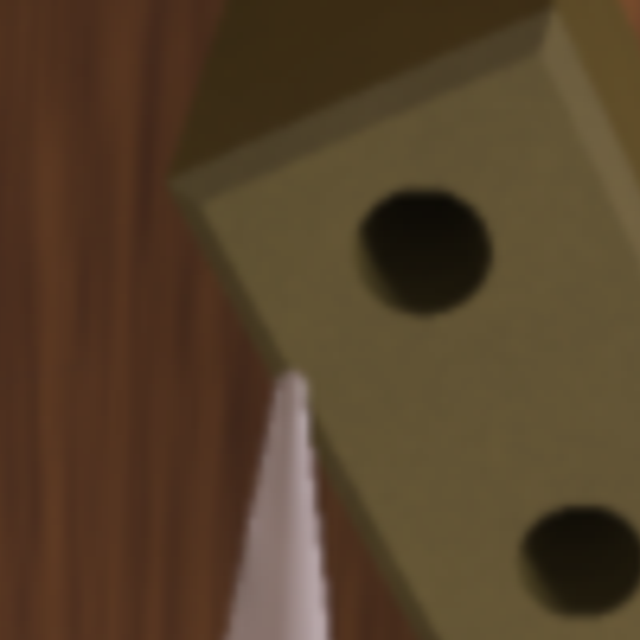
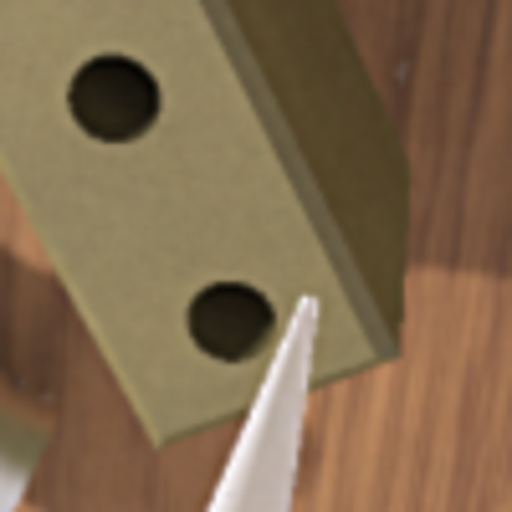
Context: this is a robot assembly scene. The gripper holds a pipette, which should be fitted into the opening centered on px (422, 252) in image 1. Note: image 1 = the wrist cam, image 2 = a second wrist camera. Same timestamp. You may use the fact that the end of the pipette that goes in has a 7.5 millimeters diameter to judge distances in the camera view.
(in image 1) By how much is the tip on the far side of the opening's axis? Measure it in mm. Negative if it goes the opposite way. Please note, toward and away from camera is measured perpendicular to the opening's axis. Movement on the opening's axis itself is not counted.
6.6
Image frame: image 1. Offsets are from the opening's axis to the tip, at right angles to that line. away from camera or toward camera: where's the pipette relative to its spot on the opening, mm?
away from camera, 6.6 mm
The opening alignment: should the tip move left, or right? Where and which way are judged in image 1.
right
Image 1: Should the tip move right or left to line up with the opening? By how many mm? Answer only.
right, 7.3 mm
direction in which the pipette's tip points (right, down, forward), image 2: [0.11, -0.49, 0.86]
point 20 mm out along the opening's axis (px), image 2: (204, 423)
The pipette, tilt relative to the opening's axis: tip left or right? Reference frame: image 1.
left
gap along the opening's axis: 7.2 mm
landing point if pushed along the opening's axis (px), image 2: (315, 270)
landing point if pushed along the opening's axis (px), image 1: (298, 335)
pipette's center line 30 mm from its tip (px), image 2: (261, 473)
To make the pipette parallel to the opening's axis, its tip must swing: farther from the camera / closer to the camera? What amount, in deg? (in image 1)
0°
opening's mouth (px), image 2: (231, 322)
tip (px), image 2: (309, 303)
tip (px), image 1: (290, 383)
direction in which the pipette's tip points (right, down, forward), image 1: [-0.06, -0.49, 0.87]
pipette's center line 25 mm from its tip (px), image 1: (280, 584)
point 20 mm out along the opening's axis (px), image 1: (415, 387)
